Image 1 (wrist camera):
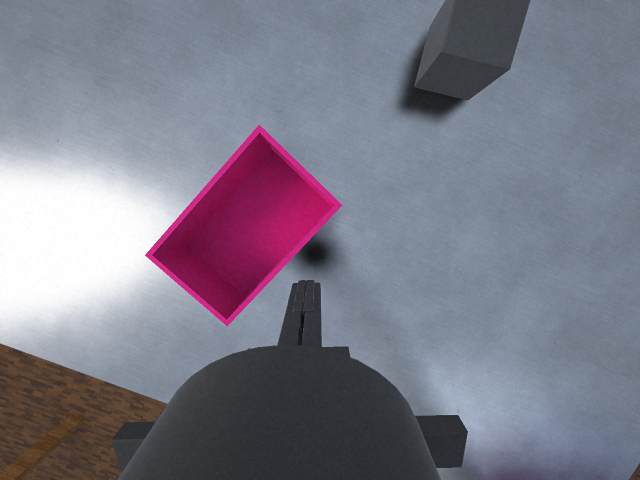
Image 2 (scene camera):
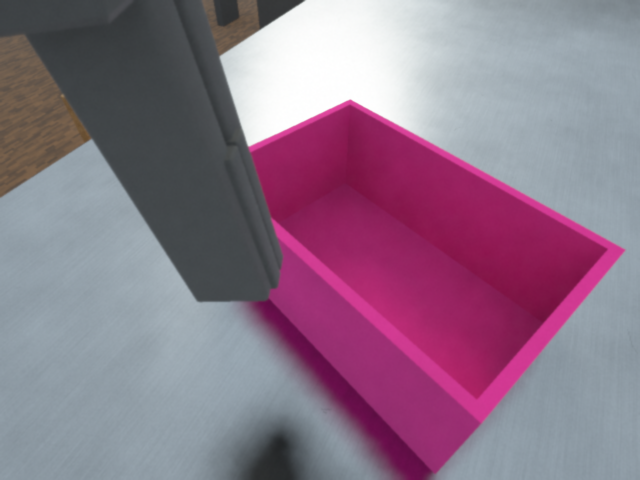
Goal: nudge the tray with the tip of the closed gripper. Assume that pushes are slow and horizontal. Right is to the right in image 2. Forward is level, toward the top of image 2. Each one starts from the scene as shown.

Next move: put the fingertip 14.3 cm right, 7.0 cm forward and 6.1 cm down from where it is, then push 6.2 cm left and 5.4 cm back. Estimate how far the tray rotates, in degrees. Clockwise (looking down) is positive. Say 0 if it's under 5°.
30

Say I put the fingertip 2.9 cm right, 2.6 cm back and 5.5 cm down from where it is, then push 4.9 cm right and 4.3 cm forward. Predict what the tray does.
It slides, and turns counterclockwise by about 35° (seen from above).

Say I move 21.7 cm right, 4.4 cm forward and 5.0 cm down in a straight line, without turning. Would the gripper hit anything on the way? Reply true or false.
true

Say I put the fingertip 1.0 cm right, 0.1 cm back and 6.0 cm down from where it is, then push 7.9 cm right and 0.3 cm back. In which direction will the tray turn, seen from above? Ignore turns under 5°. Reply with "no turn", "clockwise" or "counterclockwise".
counterclockwise

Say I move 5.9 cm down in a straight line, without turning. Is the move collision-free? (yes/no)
yes

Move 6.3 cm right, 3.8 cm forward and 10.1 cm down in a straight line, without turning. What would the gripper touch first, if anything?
The tray
